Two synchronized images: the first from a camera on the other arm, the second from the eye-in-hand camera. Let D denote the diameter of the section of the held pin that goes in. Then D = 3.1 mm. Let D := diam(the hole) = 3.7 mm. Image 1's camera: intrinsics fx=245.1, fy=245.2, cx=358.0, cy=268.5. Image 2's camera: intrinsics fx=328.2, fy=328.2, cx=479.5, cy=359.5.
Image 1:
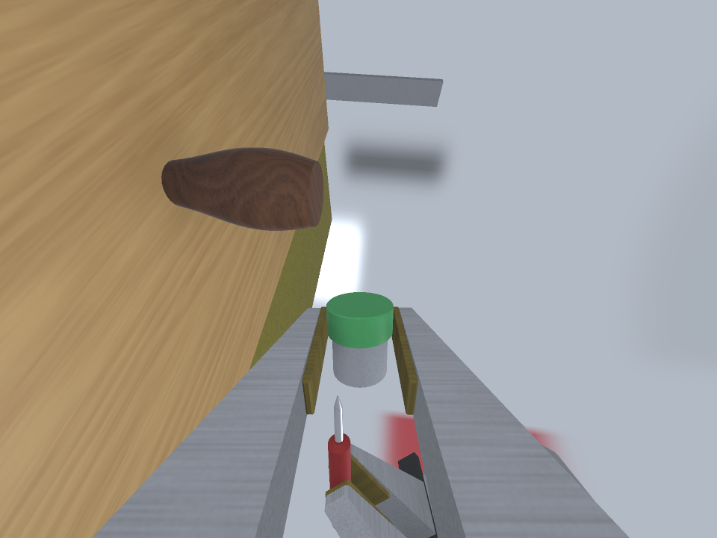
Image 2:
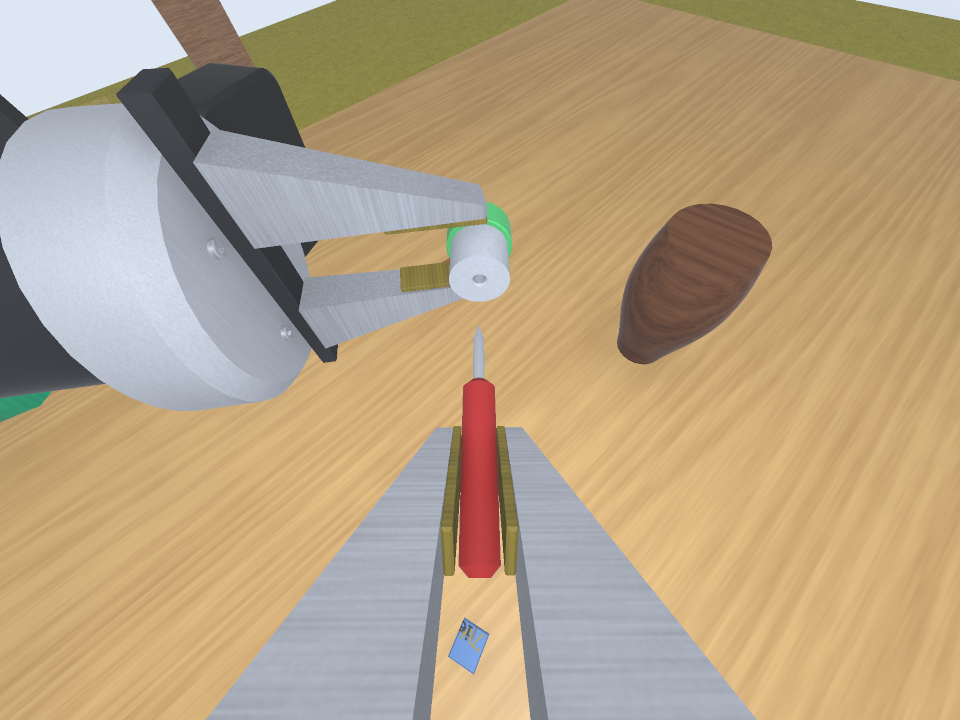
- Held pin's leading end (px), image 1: (337, 396)
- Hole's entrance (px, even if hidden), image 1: (360, 368)
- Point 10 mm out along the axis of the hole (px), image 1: (360, 392)
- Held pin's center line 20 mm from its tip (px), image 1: (339, 440)
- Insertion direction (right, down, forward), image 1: [0.00, -0.97, -0.26]
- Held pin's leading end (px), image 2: (478, 326)
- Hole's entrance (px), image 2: (479, 280)
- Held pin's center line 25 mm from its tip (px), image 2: (478, 401)
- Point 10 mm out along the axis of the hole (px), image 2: (479, 305)
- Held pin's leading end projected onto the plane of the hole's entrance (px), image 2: (478, 299)
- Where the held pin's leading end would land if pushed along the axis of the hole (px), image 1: (336, 369)
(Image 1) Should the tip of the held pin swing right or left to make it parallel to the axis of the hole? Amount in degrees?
0 degrees
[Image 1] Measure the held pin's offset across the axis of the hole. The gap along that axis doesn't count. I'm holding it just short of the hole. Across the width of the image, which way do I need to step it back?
To the right.
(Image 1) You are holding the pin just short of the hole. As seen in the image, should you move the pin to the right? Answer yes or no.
Yes
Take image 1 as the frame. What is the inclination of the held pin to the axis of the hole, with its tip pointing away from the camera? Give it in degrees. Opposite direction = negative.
0
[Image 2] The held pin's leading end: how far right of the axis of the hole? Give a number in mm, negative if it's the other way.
0
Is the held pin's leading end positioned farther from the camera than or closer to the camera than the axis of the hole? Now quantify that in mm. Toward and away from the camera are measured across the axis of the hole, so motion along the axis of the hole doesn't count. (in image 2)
8 mm farther
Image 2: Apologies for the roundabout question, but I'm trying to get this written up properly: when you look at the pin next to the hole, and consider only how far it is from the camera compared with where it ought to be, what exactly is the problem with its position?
It's too far from the camera
